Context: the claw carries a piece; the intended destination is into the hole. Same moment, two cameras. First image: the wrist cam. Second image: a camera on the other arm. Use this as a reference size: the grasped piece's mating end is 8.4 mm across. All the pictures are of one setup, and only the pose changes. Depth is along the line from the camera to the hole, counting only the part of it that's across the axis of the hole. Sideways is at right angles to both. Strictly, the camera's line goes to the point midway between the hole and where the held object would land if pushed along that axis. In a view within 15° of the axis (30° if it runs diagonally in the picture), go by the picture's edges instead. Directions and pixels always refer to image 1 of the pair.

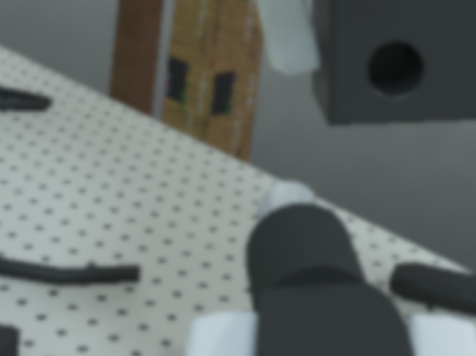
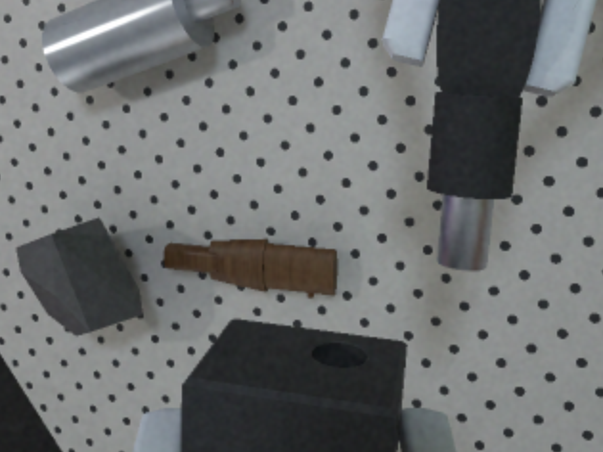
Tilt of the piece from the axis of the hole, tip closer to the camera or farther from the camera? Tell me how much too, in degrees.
closer, 3°
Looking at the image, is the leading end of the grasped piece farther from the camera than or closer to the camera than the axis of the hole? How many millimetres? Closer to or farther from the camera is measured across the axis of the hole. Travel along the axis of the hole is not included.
farther, 6.2 mm
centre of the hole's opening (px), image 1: [396, 70]
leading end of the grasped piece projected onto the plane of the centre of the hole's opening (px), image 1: [278, 179]

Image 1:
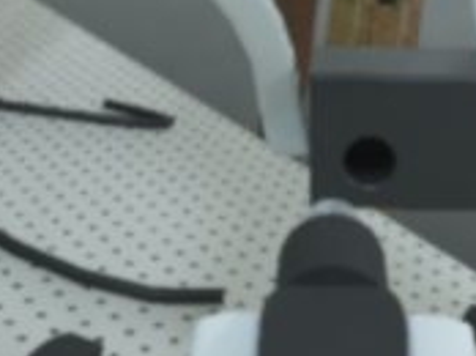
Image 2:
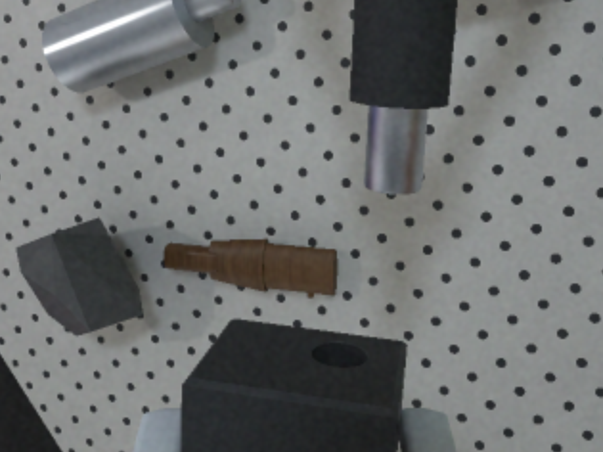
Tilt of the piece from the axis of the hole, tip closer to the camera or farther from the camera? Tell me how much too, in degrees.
farther, 1°
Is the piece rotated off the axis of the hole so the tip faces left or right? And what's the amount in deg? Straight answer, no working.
left, 1°
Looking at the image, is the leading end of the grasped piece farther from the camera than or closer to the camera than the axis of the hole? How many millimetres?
closer, 0.4 mm
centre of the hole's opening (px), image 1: [369, 162]
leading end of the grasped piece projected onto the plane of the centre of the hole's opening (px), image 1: [332, 161]

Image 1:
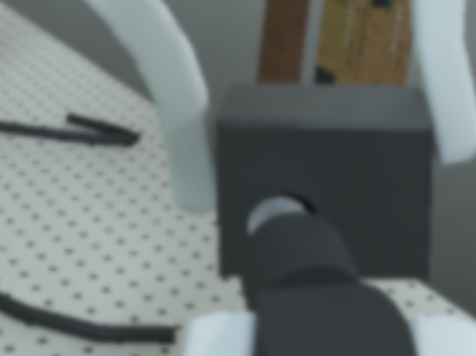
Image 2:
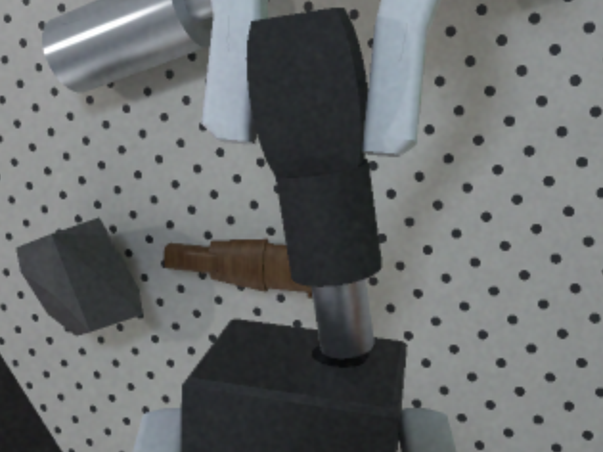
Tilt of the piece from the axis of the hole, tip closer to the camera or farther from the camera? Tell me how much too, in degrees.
farther, 2°
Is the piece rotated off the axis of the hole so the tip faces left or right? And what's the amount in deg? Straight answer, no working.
left, 11°
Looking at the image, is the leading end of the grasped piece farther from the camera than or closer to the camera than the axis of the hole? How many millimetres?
closer, 0.3 mm
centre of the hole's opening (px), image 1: [287, 224]
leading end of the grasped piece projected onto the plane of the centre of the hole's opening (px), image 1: [278, 221]

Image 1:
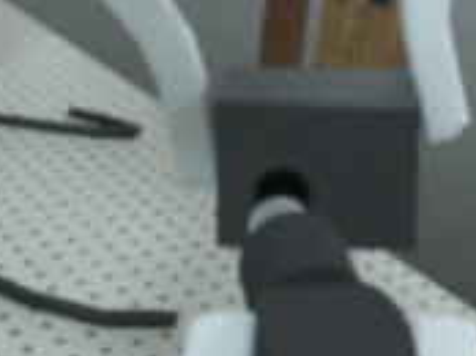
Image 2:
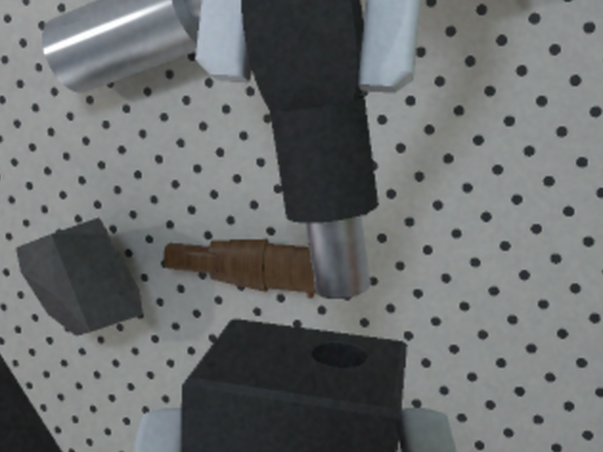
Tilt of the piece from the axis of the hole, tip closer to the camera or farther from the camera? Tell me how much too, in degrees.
farther, 2°
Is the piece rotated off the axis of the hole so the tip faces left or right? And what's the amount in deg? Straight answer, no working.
left, 11°
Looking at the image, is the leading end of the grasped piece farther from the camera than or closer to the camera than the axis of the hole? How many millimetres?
closer, 0.1 mm
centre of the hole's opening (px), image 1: [282, 197]
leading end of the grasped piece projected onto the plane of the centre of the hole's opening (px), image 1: [282, 196]
